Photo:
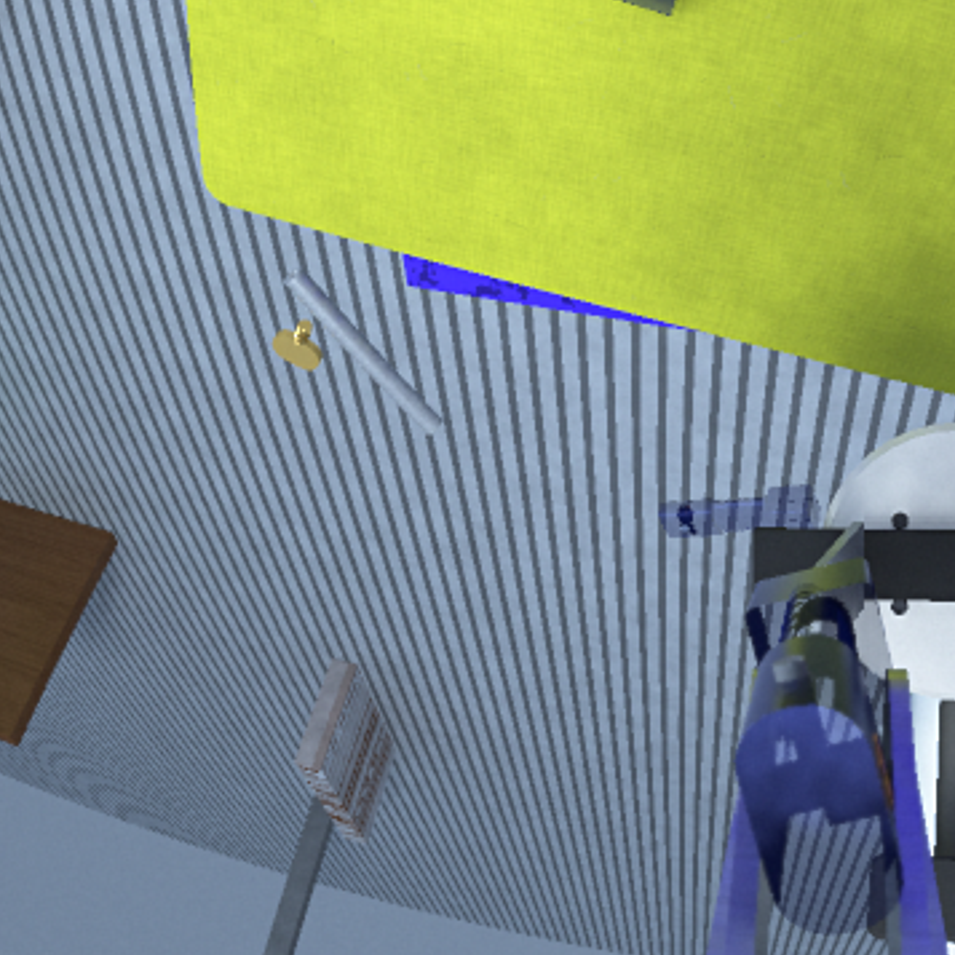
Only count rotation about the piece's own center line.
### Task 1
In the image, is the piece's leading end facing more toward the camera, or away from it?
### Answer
Away

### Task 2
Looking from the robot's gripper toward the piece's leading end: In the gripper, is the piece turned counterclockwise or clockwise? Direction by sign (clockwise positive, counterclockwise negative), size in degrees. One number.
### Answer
-14.7

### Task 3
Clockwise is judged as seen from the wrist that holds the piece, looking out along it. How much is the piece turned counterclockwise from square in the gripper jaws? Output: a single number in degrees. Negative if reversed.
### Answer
14.7
